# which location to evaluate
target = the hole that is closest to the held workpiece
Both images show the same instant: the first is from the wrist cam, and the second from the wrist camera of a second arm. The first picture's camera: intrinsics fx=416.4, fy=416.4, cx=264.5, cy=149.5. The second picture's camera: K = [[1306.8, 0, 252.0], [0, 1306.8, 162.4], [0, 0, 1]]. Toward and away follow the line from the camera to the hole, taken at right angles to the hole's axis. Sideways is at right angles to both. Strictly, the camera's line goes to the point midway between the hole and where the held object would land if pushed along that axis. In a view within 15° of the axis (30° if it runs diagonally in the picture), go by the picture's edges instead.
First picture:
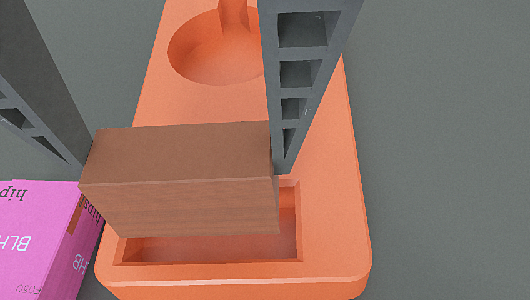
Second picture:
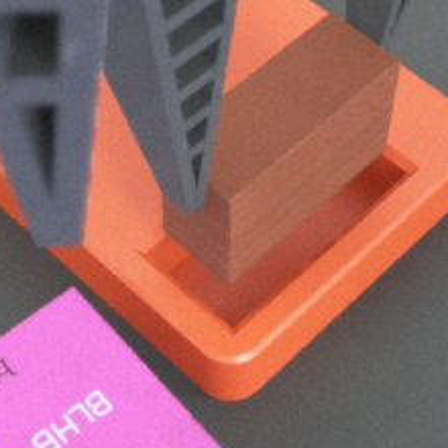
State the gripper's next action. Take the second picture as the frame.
It's lined up and straight, so guide it straight in.

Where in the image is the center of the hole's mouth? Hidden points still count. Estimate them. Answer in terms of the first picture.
(210, 220)

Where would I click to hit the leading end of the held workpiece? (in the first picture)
(202, 209)

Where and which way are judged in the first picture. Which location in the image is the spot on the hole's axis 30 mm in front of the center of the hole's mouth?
(189, 170)

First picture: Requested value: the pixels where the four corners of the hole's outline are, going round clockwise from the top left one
(135, 189), (294, 183), (296, 255), (119, 260)

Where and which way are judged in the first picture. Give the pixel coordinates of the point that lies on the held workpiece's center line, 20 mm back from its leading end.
(188, 175)

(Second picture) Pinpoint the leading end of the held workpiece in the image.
(277, 190)

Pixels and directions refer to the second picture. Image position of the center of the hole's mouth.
(279, 207)

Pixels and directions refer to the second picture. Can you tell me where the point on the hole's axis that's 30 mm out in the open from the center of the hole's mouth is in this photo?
(286, 126)

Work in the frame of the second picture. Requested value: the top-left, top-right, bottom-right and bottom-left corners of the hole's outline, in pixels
(144, 248), (321, 102), (408, 167), (232, 324)

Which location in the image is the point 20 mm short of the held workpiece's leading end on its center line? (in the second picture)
(281, 135)

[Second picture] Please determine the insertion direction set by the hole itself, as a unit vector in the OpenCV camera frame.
[-0.03, 0.59, 0.81]

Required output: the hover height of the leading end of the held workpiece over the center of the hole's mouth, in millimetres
8

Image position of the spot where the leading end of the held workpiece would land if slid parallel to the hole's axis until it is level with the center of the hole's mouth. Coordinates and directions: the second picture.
(275, 209)

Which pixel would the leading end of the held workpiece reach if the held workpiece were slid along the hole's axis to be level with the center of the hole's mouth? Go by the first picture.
(207, 219)

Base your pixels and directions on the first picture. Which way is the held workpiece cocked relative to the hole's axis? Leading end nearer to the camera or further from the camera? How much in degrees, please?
0°
